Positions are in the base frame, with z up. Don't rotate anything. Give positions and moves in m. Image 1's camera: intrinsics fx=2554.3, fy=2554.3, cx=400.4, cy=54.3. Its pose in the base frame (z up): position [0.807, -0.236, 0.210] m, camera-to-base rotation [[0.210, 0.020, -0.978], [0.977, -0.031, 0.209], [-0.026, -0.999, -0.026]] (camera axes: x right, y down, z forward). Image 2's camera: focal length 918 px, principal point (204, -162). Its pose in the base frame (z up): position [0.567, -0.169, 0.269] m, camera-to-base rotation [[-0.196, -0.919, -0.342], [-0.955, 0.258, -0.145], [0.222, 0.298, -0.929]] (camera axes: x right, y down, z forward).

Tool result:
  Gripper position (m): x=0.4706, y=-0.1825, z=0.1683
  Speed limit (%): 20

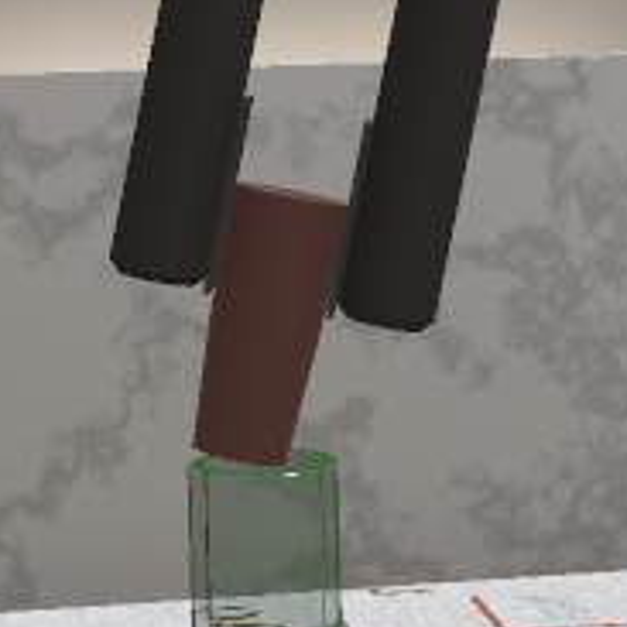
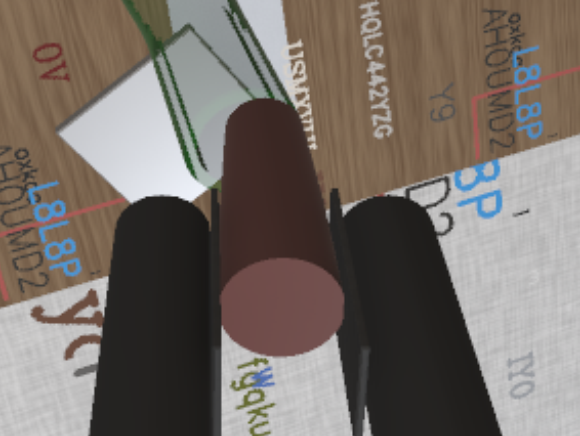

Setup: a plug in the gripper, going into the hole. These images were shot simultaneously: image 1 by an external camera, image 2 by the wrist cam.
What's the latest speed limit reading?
20%
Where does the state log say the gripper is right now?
x=0.4706, y=-0.1825, z=0.1683
